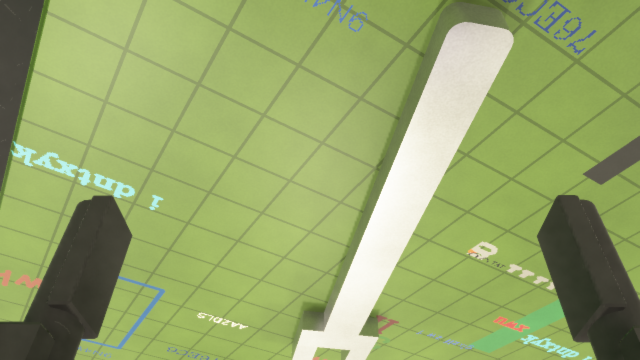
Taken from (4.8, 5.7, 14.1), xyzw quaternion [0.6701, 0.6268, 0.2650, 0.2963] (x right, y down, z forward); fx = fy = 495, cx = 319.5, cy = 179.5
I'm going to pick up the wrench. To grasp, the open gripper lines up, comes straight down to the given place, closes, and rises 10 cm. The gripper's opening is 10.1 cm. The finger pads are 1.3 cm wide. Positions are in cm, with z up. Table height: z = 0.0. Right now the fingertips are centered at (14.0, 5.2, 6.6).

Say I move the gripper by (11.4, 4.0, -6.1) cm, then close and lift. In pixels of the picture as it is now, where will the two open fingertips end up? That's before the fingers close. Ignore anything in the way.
(323, 263) and (532, 264)

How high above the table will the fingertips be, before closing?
0.6 cm

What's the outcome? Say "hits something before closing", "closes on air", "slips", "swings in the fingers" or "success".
success

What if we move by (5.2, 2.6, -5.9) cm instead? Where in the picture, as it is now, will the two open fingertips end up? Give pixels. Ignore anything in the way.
(278, 181) and (535, 181)

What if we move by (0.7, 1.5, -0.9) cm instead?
(199, 205) and (587, 205)

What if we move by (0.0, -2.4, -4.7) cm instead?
(93, 101) and (420, 99)
